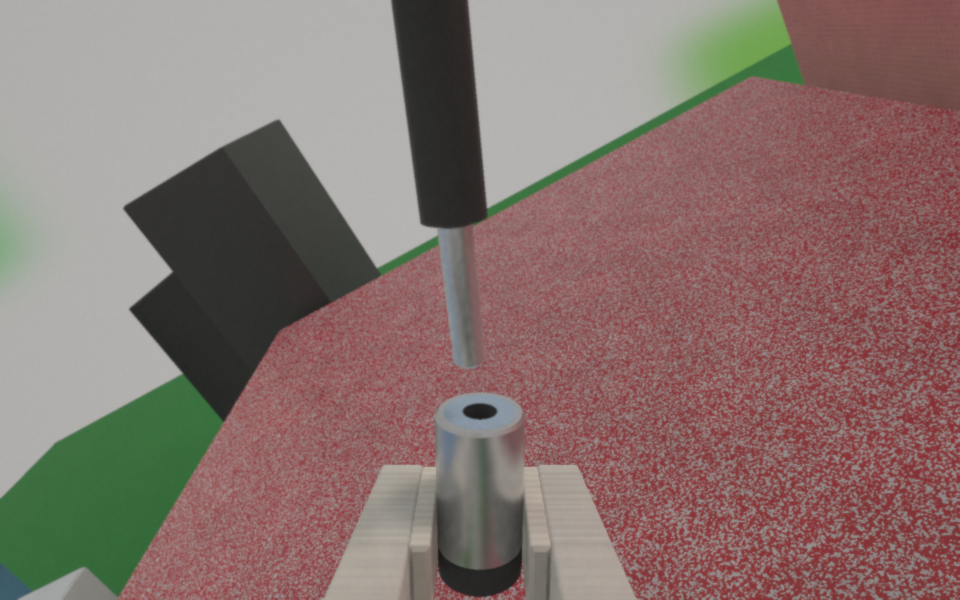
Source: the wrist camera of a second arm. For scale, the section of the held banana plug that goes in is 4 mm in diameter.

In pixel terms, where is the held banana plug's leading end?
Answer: [470, 363]
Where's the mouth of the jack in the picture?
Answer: [480, 411]
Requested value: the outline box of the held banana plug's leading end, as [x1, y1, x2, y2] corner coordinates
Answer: [458, 358, 481, 369]
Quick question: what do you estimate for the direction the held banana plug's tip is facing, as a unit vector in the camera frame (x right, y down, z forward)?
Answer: [0.09, 0.93, 0.37]
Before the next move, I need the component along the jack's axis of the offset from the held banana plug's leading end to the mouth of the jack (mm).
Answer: 6.4 mm
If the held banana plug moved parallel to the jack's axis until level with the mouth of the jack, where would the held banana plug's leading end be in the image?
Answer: [470, 411]
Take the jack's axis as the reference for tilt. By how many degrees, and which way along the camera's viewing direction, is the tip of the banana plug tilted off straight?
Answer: 3° away from the camera
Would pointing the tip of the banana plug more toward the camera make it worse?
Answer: No
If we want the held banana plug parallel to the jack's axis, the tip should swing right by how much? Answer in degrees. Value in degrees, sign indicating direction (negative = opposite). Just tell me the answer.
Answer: -5
